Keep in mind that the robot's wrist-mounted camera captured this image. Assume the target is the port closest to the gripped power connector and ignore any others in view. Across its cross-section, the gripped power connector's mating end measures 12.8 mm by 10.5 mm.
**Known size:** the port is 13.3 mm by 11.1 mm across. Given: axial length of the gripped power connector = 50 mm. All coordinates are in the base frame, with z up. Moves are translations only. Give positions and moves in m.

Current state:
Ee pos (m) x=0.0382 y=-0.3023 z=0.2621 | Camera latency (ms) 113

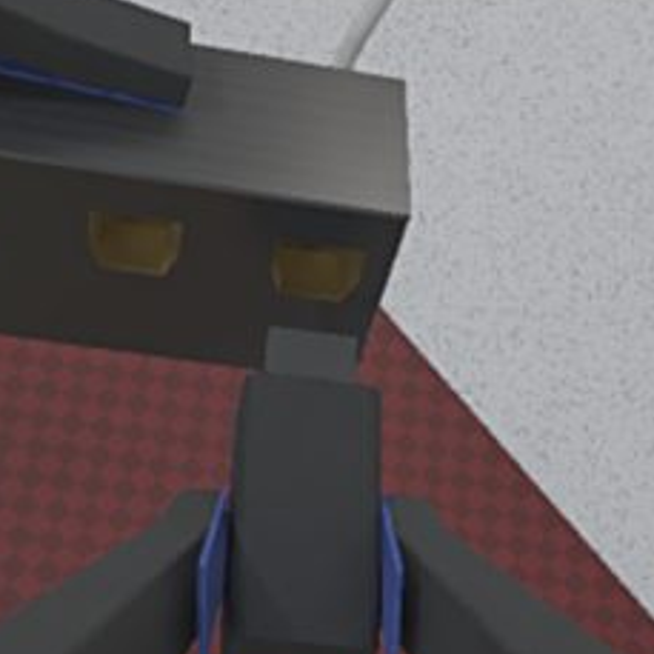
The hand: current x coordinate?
0.0382 m

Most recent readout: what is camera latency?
113 ms
